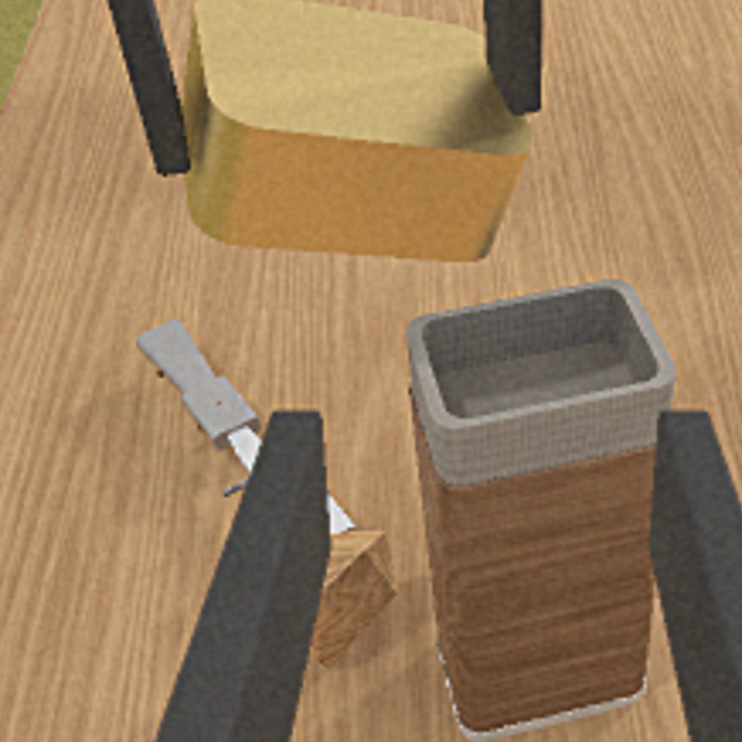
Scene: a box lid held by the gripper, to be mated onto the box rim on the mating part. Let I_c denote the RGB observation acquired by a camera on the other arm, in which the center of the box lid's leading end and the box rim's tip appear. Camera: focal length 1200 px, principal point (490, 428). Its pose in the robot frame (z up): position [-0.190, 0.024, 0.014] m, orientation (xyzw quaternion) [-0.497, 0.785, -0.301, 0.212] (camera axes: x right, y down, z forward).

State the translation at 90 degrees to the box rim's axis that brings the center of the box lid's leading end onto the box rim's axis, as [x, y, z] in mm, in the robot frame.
[-18.6, -28.3, 0.0]
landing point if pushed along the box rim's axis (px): (359, 335)
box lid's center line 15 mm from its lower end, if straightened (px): (324, 105)
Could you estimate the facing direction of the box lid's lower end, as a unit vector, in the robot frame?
[0.14, 0.30, -0.94]
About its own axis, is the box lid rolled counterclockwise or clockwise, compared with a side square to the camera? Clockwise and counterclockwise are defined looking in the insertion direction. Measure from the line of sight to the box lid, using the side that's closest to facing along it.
counterclockwise
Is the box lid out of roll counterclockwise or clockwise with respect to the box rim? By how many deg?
0°
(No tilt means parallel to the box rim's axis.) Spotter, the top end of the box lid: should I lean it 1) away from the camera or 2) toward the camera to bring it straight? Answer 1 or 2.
1
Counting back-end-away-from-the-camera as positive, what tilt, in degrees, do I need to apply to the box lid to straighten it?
2 degrees
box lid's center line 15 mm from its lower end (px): (356, 109)
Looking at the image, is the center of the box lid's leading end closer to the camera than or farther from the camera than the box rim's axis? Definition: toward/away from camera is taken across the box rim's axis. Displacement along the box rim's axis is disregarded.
farther
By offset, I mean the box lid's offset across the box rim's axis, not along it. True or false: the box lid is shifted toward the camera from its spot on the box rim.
False
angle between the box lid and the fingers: 19°
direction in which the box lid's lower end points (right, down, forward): [-0.30, 0.65, 0.70]
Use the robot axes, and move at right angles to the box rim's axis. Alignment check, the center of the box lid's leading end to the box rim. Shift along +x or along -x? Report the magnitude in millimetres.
18.6 mm -x
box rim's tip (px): (537, 349)
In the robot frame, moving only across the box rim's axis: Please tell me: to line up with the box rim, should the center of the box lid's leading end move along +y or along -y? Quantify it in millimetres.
28.3 mm -y
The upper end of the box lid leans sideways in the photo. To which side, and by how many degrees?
Right, 19°
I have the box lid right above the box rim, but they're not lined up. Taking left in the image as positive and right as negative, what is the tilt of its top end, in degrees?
-19°
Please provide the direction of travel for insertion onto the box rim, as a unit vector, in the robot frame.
[0.00, 0.00, -1.00]
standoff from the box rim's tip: 34.2 mm
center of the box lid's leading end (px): (336, 184)
